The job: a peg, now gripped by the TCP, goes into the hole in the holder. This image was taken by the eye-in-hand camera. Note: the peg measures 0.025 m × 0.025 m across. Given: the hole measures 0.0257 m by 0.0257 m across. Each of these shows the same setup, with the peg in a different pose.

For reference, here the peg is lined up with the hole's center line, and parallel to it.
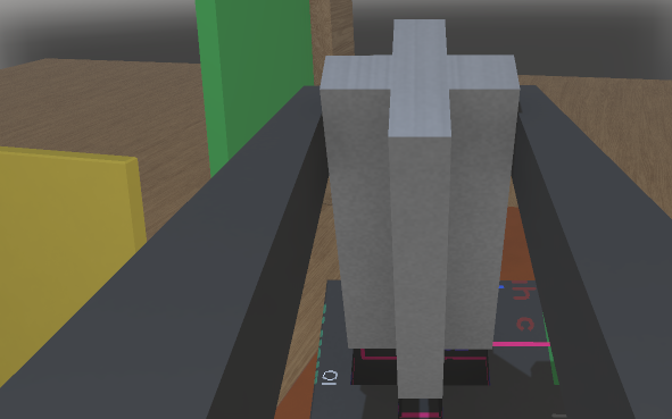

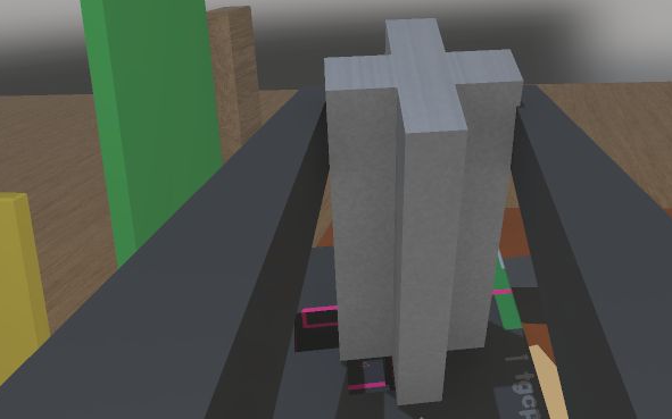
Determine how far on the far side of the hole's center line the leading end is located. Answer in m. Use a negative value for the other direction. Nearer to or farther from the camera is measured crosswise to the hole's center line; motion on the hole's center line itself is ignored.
-0.0026
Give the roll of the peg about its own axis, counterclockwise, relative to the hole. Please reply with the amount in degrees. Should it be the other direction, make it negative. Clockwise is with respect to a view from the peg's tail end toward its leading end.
-1
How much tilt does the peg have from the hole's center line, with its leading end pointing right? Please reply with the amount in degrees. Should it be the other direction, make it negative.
0
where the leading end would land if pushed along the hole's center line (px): (410, 338)
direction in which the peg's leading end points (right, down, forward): [-0.03, 0.81, 0.58]
